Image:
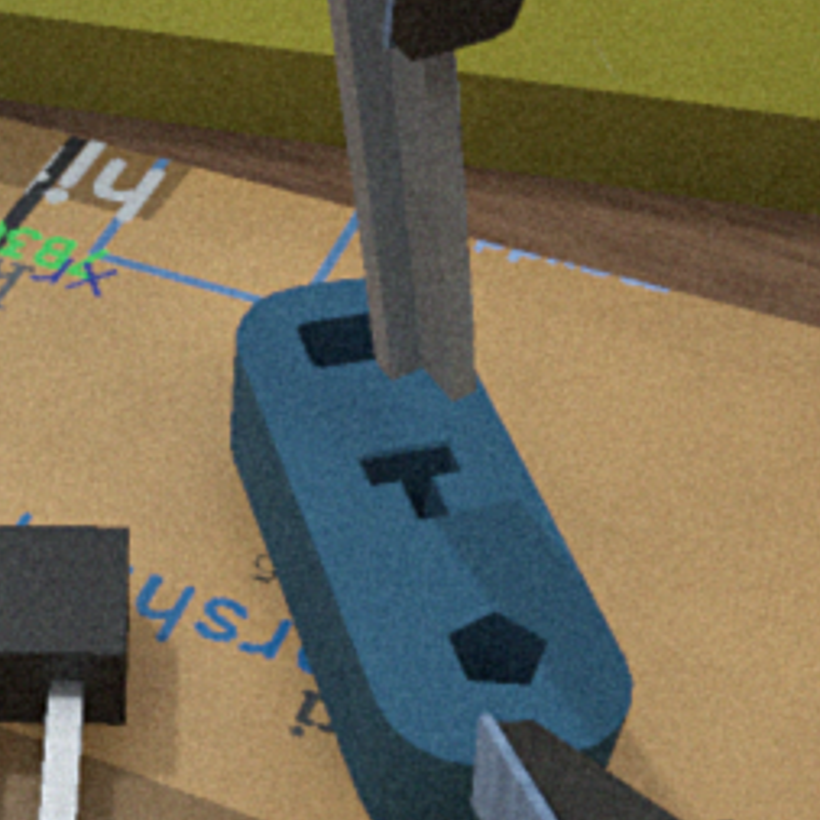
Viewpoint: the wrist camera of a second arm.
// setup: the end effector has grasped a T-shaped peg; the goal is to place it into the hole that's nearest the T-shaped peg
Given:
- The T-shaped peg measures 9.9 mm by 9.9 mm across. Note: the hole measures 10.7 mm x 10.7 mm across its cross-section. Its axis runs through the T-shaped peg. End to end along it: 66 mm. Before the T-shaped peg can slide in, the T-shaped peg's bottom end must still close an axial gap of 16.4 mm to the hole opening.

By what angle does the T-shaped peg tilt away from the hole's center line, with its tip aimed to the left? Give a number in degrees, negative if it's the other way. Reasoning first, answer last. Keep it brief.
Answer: Tip at (440, 368)
30 mm back along its center line: (418, 129)
If it were straight, that would be at (488, 114)
The difference has a component of 65.9 px to the left
At about 11.15 px/mm, that's 65.9 / 11.15 = 5.9 mm
Its tail end leans asin(5.9 / 30) = 11° that way, so its tip points to the right
Final answer: -11
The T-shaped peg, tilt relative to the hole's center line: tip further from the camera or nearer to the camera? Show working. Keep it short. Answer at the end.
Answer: If it were straight, the T-shaped peg would be seen about 50° from end-on
It's seen about 46° from end-on
Its tail end leans 50 - 46 = 4° nearer to the camera, so its tip points further from the camera
Final answer: further
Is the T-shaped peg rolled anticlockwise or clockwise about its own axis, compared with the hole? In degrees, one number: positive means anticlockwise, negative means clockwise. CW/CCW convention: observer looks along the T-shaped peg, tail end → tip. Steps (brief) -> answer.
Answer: Across its tip, its midline runs from (399, 389) to (482, 348)
Matched to the hole, that would run from (395, 383) to (486, 353)
So it's rolled about 11° anticlockwise
Final answer: +11
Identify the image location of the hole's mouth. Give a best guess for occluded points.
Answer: (419, 481)
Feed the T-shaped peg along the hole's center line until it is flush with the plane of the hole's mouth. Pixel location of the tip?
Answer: (419, 480)
